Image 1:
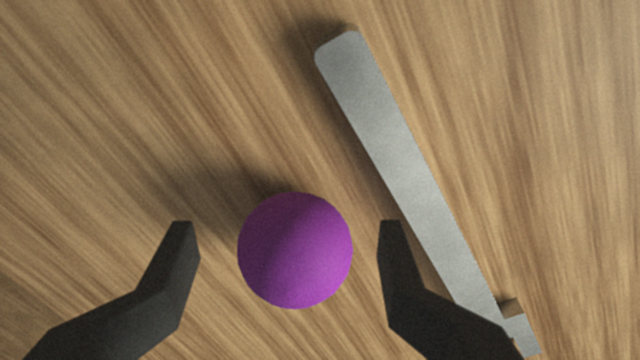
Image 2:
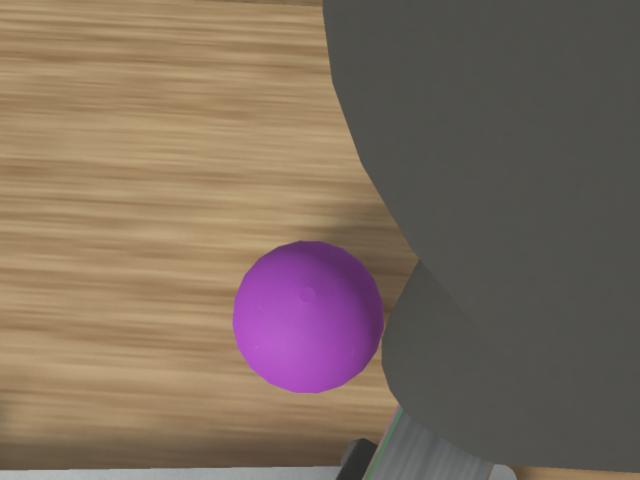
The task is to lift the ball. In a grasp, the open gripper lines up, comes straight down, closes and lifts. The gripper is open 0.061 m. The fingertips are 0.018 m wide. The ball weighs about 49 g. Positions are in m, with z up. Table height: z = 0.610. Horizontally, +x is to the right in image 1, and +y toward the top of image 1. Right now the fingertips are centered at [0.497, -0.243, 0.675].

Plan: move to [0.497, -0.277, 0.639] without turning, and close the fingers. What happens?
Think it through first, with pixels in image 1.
Open fingertips: [227, 242] and [360, 242]
Their height above the table: 0.029 m
Way in: clear.
The fingers overlap it by 0.025 m from their tips.
Width at the pads: 0.053 m
Once gripped, the pads press on it about 10° from head-on.
Weight: about 49 g
Center of mass: [295, 248], 0.006 m horizontally from the middle of where it's gripped
The pads can hold that.
Answer: It's held firmly, and lifts cleanly.

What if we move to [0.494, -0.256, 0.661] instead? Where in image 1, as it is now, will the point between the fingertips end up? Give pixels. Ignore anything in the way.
[282, 240]

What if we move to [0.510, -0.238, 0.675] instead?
[326, 227]

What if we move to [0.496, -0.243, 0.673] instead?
[283, 236]

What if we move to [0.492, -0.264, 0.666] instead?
[277, 265]

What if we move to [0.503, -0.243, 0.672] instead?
[304, 234]

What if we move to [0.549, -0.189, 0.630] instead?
[433, 40]
